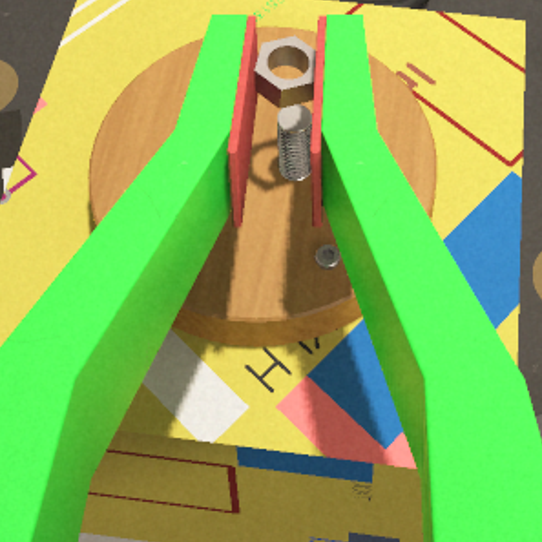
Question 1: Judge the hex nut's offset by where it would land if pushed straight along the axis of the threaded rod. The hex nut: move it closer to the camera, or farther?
Closer
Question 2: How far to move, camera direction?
1.0 mm toward the camera.
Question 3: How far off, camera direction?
1.0 mm too far from the camera.
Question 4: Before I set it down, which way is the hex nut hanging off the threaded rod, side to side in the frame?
Left
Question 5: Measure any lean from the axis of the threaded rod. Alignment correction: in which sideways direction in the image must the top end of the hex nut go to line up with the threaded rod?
Left
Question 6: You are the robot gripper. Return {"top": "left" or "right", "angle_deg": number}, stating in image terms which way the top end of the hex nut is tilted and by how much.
{"top": "right", "angle_deg": 5}
